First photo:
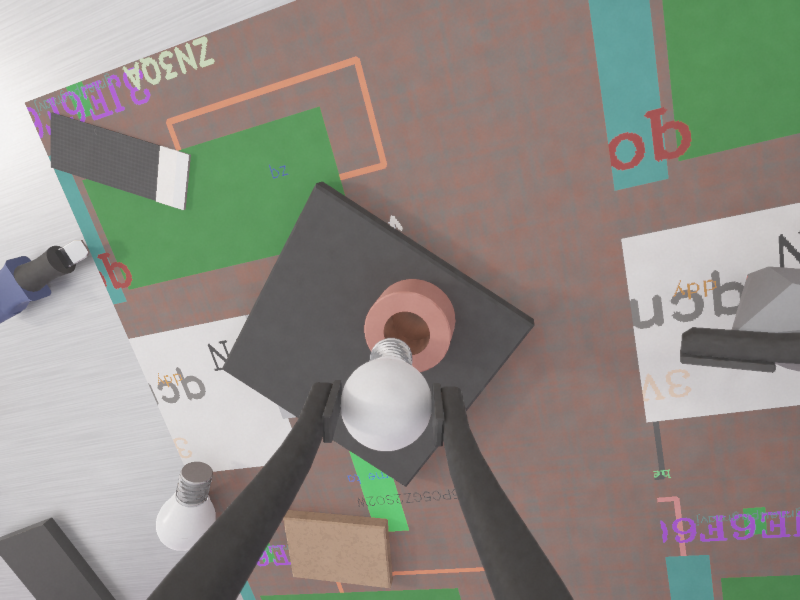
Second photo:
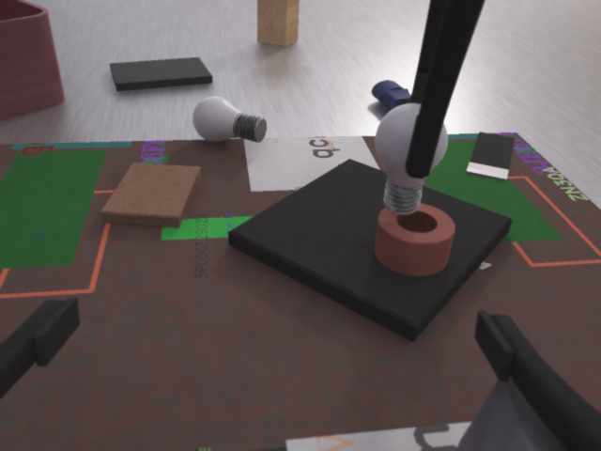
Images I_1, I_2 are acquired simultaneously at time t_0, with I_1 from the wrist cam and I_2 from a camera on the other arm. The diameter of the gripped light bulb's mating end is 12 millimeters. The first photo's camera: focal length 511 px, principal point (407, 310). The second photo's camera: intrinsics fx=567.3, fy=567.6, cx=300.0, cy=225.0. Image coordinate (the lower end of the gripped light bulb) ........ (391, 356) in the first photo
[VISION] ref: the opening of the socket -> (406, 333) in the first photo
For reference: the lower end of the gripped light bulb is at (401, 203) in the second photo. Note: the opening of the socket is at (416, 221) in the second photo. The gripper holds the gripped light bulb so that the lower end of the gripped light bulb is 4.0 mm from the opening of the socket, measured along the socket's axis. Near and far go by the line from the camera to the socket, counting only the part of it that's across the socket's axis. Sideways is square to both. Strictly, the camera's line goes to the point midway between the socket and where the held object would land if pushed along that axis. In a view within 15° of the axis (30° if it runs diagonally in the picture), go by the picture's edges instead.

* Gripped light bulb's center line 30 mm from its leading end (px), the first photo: (385, 414)
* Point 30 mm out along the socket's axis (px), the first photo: (381, 381)
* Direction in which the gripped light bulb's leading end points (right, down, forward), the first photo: [0.02, -0.36, 0.93]
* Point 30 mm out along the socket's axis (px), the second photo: (432, 137)
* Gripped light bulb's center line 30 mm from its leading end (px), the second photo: (412, 127)
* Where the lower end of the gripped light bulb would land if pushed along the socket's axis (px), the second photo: (399, 214)
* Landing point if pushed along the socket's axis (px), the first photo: (394, 350)

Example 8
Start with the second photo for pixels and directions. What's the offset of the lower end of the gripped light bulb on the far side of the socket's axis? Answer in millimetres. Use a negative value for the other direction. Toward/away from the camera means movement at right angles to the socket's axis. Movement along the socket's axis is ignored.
2.8

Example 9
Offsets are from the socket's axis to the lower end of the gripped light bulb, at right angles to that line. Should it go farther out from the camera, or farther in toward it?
Farther in toward the camera, 2.8 mm.

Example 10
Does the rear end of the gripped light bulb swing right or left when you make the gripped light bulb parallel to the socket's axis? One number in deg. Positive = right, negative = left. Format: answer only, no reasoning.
0

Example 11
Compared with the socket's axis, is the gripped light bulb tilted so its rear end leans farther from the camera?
No

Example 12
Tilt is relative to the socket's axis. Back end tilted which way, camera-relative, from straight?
Toward the camera.
